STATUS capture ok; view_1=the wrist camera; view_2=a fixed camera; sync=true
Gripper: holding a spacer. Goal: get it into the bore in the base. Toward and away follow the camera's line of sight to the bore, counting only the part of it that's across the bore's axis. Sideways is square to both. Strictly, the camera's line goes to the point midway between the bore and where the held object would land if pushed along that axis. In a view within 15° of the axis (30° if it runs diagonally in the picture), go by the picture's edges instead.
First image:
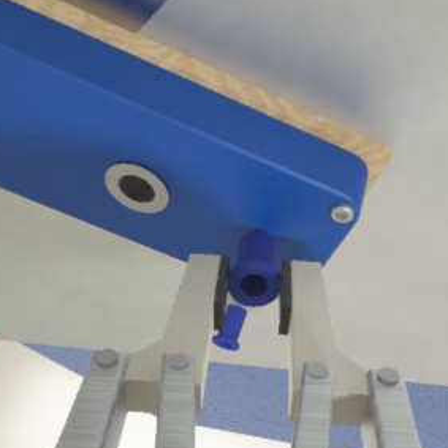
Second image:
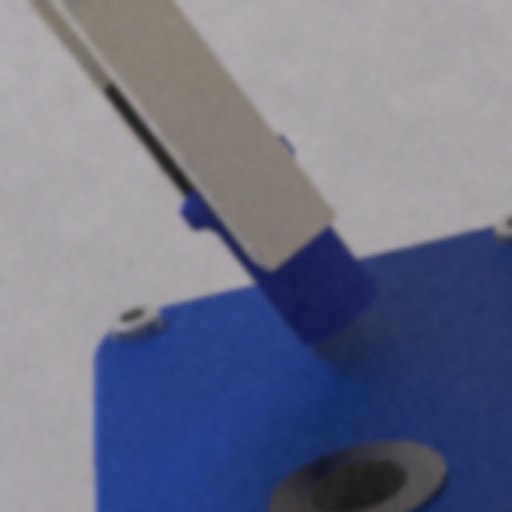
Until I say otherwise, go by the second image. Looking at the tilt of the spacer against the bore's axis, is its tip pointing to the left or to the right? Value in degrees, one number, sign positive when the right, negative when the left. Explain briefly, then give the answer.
Tip at x=339, y=314
10 mm back along its center line: x=287, y=247
If it were straight, that would be at x=317, y=237
The difference has a component of 31.7 px to the left
At about 8.81 px/mm, that's 31.7 / 8.81 = 3.6 mm
Its back end leans asin(3.6 / 10) = 21° that way, so its tip points to the right
Answer: 21
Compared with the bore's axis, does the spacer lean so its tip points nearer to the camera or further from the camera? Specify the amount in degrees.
7 degrees nearer
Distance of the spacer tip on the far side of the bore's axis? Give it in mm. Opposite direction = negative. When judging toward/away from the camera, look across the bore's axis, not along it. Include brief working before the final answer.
The second image: tip at x=339, y=314, bore at x=357, y=486
The first image: tip at x=256, y=246, bore at x=136, y=189
Let g be the gap along the axis, d the offset away from the second image's camera, and s the offset to the right in the second image
s ≈ 3.4 mm
In the second image it looks 19.6 mm out along the axis: 0.89 g + 0.45 d = 19.6
In the first image it looks 38.5 mm across the axis (right is positive): 0.97 d + 0.23 s = 38.5
Solving: g = 2.4 mm, d = 38.9 mm
Answer: 38.9
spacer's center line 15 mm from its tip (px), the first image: x=254, y=274
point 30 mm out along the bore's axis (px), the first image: x=96, y=267
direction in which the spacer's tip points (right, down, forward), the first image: [0.02, -0.59, 0.81]
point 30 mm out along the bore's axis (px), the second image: x=286, y=240
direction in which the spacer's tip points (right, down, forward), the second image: [0.55, 0.74, 0.38]
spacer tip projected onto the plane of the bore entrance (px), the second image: x=344, y=330
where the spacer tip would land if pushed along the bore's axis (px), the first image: x=258, y=241
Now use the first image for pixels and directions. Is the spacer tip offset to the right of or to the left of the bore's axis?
right
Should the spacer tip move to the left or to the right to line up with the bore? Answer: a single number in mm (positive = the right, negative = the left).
-39.0
